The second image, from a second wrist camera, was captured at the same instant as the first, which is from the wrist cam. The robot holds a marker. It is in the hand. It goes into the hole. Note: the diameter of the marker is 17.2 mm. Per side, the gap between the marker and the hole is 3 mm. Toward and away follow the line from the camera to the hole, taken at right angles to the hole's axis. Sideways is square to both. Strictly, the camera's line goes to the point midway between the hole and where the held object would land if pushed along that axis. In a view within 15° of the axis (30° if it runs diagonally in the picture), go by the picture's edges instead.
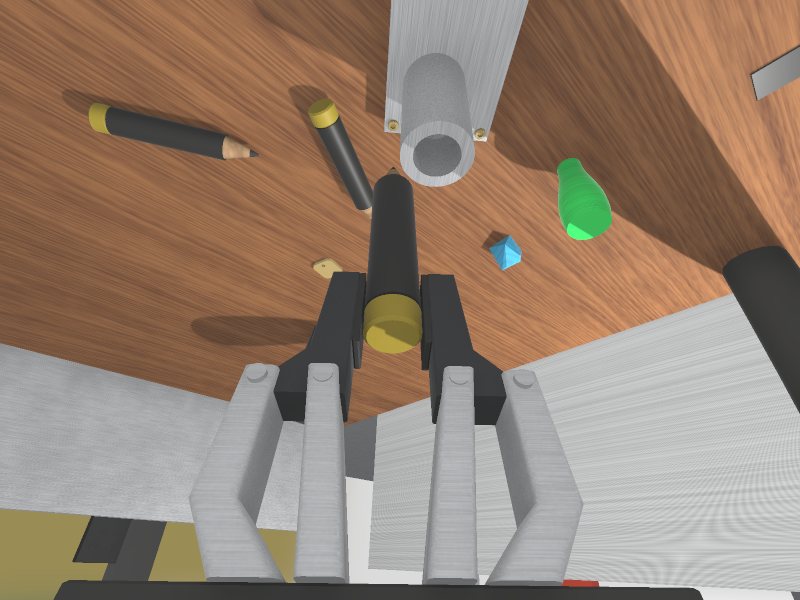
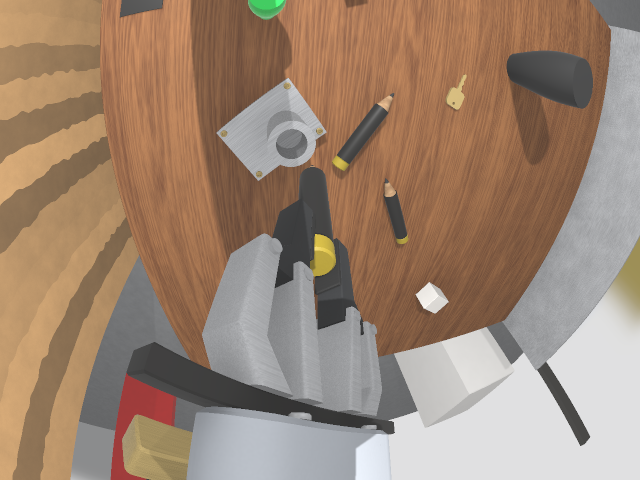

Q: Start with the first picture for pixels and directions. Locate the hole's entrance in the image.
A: [437, 156]
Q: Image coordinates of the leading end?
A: [393, 168]
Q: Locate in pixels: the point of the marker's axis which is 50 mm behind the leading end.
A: [393, 232]
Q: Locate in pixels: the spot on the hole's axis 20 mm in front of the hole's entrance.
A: [438, 183]
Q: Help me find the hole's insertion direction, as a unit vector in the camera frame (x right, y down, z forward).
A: [0.03, -0.82, 0.57]
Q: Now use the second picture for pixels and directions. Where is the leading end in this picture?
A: [312, 166]
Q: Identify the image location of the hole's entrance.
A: [291, 144]
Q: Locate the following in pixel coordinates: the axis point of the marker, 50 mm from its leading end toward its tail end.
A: [313, 201]
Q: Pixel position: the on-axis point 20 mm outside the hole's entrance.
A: [294, 151]
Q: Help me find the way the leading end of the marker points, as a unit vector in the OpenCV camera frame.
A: [-0.04, -0.64, 0.77]
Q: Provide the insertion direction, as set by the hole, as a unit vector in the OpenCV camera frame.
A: [-0.19, -0.57, 0.80]
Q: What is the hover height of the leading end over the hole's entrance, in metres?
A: 0.0081 m
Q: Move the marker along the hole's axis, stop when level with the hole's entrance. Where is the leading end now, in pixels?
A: [310, 162]
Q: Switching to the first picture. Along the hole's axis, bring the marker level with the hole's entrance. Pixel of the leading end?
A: [393, 158]
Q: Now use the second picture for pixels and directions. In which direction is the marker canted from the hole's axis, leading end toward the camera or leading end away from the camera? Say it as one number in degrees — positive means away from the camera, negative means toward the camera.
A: -1
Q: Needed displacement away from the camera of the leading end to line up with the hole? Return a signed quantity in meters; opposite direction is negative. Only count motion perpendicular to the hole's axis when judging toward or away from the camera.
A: -0.0194
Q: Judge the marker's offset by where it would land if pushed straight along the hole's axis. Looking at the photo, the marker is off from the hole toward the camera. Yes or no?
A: No
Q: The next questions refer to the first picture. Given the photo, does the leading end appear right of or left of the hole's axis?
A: Left
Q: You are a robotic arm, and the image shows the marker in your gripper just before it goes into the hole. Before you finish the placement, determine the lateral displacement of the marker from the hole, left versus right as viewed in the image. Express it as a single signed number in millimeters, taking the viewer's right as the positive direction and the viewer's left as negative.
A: -20.6 mm
